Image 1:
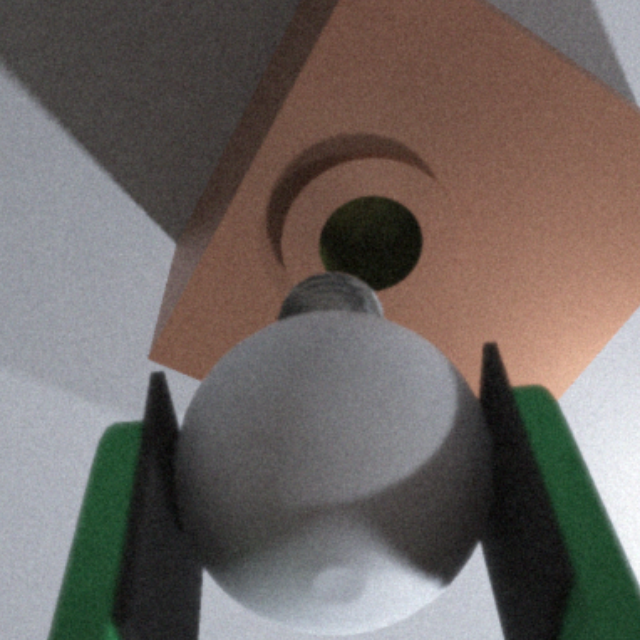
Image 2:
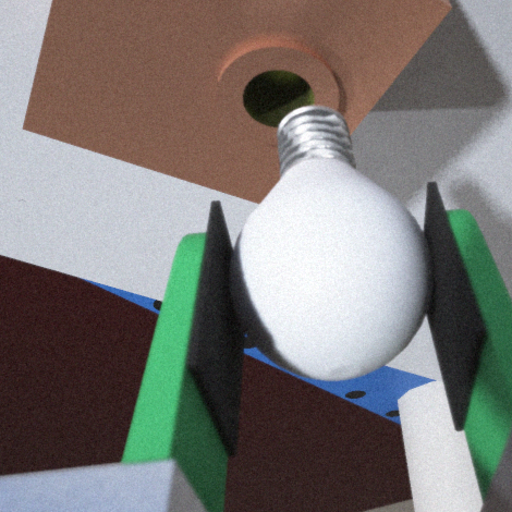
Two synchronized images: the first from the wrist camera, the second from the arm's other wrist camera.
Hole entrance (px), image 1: (371, 245)
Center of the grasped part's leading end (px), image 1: (331, 317)
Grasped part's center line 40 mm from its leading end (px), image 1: (337, 525)
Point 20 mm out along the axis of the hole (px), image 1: (386, 314)
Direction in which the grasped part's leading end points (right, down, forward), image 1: [-0.05, -0.52, 0.85]
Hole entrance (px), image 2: (278, 100)
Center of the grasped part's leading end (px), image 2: (313, 130)
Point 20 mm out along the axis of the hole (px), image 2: (279, 165)
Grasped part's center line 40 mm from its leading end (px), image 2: (338, 323)
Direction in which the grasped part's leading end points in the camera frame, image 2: [-0.14, -0.77, 0.62]
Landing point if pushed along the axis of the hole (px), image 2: (309, 86)
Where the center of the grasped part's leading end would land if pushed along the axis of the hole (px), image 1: (325, 268)
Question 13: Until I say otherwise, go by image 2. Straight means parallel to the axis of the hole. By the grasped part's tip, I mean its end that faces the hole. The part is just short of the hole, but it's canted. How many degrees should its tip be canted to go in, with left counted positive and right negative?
-2°
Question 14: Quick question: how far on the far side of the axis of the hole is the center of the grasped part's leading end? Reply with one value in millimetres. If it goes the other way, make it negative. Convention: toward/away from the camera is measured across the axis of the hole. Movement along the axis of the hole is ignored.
-3
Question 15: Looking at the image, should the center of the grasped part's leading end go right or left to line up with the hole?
Left
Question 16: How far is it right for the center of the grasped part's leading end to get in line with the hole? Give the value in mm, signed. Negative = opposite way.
-7
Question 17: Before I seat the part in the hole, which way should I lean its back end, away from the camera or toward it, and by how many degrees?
Toward the camera, by 3 degrees.
